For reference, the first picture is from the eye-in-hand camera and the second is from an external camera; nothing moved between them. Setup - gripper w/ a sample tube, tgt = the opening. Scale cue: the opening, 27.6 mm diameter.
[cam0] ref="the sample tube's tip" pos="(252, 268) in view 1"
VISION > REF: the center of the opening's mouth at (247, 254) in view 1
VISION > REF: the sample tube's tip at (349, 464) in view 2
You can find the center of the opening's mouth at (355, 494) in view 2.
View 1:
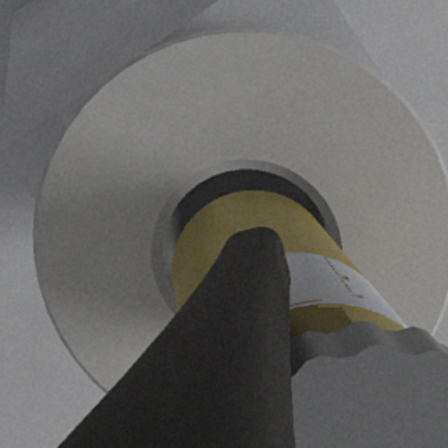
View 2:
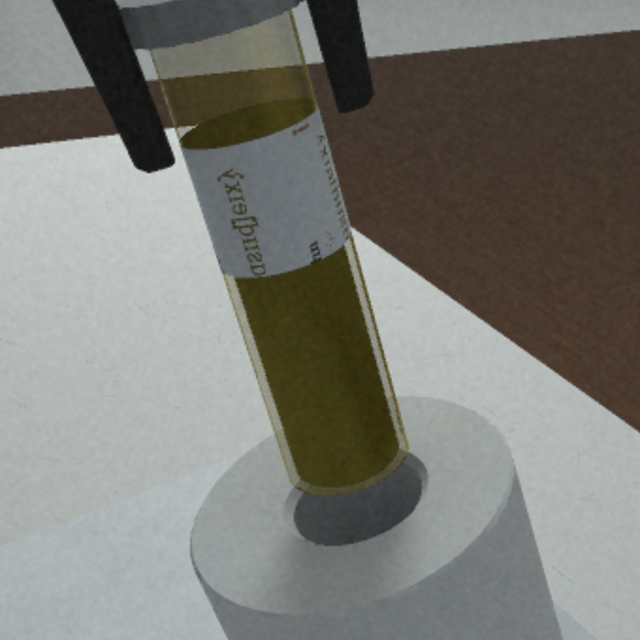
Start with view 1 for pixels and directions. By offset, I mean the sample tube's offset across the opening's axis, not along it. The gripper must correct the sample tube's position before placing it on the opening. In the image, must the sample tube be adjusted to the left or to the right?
To the left
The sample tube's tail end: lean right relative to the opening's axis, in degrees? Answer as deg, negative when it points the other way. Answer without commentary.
6
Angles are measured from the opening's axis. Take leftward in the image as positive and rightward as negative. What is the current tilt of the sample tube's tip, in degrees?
6°
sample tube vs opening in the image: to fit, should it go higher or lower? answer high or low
high
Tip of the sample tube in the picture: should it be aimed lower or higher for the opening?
lower
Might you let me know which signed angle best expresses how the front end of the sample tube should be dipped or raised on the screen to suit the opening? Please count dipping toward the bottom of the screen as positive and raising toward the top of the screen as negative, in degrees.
+2°
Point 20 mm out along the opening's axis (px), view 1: (245, 279)
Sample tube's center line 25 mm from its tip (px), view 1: (270, 308)
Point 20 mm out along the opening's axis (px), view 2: (326, 417)
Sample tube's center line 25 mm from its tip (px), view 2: (317, 356)
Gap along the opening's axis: 0.71 cm
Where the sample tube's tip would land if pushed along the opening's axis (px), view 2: (359, 490)
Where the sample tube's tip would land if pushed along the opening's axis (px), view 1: (252, 259)
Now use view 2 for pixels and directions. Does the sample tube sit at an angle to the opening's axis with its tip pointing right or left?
Left
